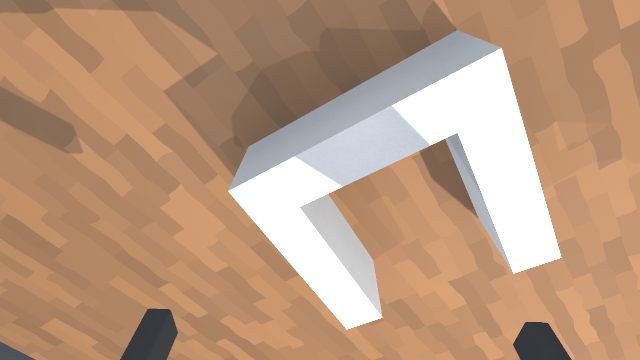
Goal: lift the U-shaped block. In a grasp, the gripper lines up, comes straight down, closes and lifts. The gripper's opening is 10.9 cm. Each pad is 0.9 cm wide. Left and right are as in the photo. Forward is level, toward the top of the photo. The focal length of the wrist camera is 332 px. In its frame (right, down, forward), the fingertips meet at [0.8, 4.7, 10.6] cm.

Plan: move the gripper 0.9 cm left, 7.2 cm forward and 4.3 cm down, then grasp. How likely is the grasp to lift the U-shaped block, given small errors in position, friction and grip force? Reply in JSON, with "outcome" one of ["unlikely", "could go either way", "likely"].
{"outcome": "unlikely"}

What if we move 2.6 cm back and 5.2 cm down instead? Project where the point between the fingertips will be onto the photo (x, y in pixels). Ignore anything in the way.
[339, 264]

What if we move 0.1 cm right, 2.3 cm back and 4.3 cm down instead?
[341, 274]

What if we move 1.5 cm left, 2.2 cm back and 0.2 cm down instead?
[303, 358]

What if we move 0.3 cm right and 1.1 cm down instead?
[354, 297]

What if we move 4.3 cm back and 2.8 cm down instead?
[339, 329]

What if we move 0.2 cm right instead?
[353, 327]
